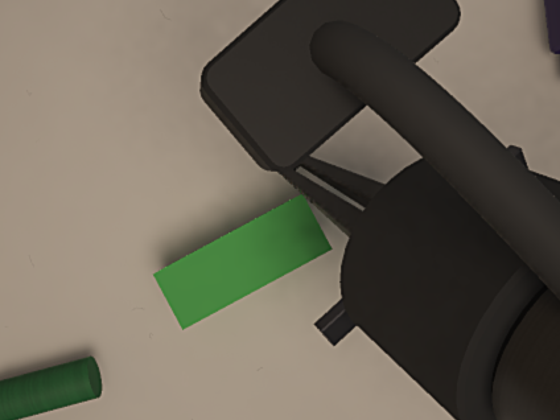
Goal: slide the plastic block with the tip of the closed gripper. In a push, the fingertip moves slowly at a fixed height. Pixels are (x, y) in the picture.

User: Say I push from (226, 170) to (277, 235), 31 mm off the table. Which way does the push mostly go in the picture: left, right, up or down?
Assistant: down

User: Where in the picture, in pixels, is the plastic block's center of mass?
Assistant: (241, 259)

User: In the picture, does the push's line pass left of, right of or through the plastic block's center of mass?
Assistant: Right of it

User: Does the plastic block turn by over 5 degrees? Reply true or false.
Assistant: true
